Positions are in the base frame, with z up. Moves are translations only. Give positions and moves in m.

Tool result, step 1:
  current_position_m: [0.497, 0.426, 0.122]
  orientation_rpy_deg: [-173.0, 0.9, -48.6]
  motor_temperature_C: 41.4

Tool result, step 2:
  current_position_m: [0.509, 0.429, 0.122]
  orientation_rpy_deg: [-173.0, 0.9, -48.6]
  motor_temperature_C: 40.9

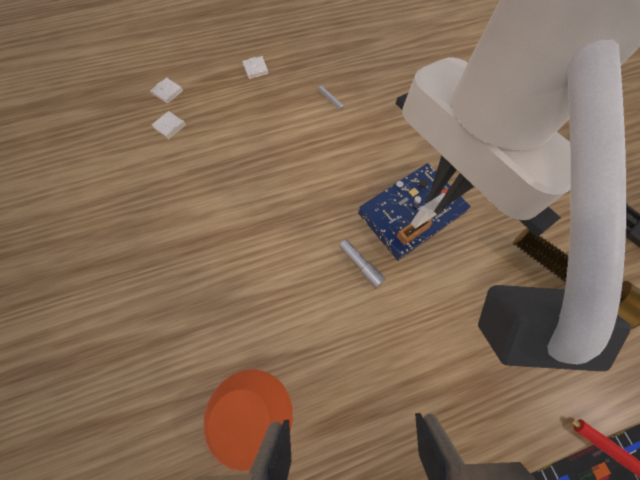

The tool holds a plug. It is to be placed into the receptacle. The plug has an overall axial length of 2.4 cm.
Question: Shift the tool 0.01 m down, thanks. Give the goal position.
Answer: [0.509, 0.429, 0.112]

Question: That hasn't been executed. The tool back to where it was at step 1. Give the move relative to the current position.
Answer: [-0.012, -0.003, 0.000]

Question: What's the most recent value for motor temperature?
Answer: 40.9 C
